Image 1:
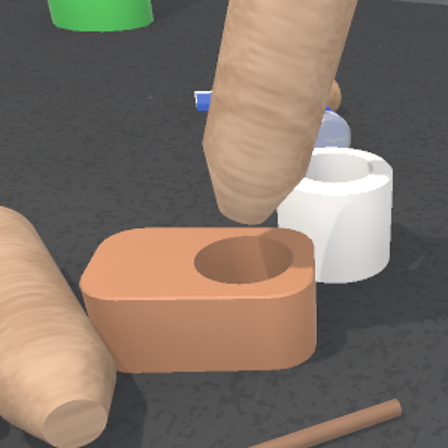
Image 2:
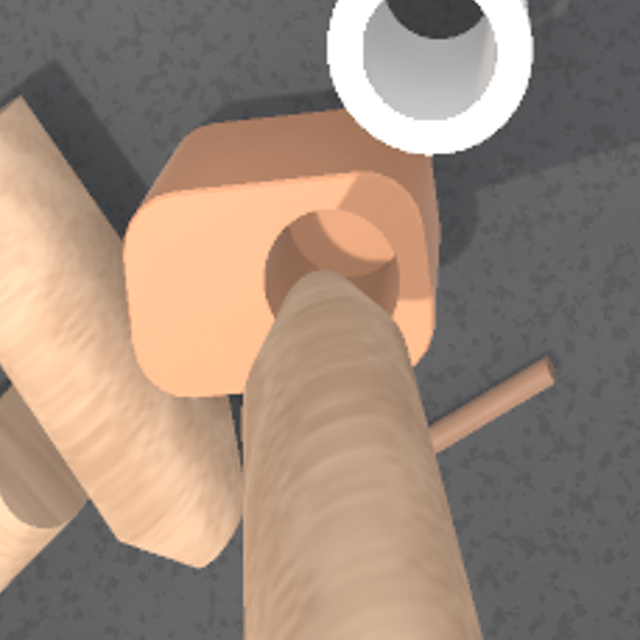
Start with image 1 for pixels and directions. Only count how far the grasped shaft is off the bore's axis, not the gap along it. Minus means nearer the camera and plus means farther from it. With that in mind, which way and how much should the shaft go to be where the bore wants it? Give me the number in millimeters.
-4.1 mm

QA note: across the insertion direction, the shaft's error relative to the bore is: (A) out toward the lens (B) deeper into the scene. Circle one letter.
B

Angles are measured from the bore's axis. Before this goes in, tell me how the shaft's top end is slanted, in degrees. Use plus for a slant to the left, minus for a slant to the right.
-17°

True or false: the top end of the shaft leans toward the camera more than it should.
True

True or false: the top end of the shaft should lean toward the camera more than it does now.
False

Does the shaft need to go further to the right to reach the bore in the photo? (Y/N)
N
